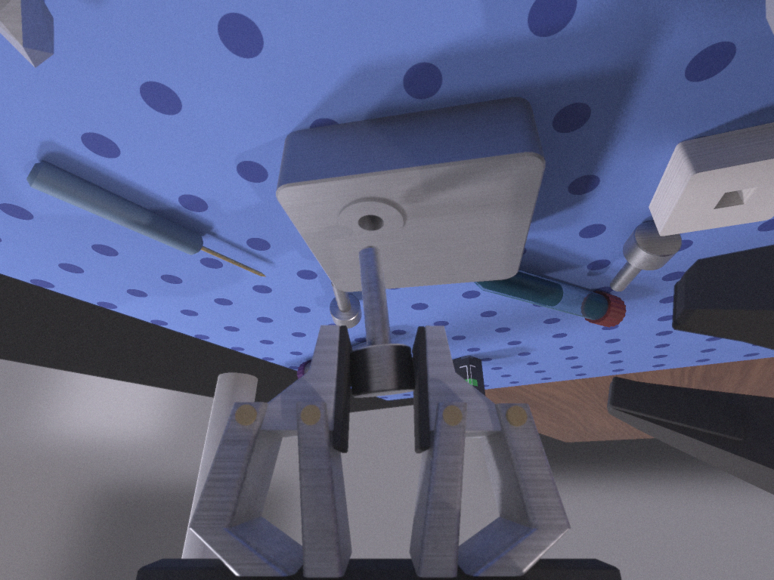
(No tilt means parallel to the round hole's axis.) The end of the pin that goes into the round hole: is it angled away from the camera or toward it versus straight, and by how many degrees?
Toward the camera, 8°
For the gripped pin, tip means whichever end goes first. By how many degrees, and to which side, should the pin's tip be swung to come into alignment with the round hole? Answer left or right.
7 degrees, right
